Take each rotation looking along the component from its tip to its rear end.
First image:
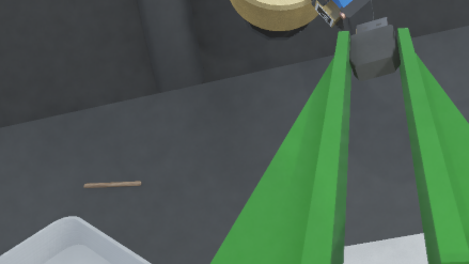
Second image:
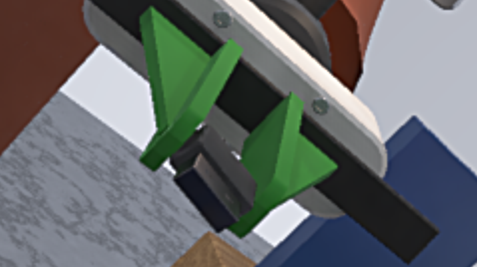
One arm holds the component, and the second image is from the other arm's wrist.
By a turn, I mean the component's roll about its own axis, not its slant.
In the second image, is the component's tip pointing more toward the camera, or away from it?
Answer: toward
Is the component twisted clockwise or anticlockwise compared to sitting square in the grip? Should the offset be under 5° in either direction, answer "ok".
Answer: clockwise
